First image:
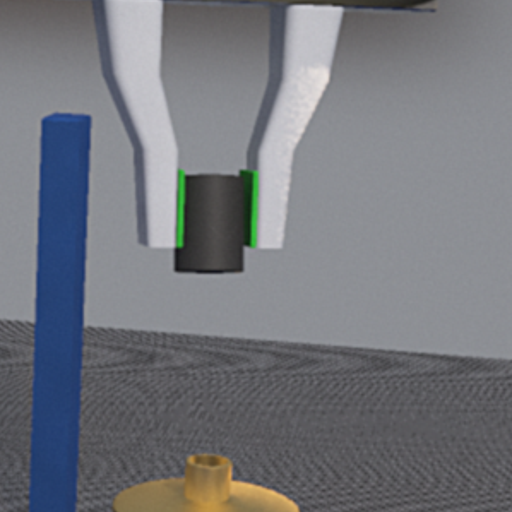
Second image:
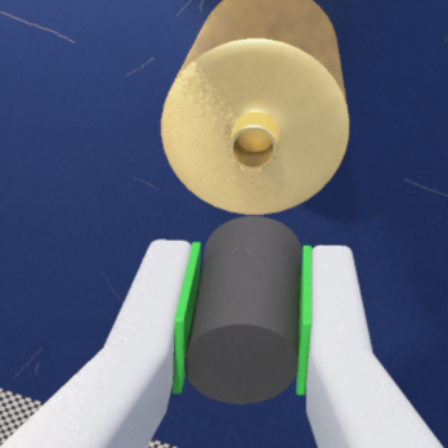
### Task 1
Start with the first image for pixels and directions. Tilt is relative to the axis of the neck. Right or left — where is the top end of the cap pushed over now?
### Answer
It is pushed over to the left.
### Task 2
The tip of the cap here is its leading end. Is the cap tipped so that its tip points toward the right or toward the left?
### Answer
Its tip points toward the right.
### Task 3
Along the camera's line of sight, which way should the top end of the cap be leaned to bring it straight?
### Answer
Toward the camera
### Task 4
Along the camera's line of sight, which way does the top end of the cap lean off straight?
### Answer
Away from the camera
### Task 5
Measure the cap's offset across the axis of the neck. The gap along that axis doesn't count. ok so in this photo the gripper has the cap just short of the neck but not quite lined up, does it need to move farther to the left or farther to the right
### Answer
farther to the right
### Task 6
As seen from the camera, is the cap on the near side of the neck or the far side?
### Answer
near
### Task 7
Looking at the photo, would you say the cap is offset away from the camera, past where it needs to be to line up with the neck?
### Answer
No
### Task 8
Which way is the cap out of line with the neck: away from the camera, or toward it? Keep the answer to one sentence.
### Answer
It is out of line toward the camera.
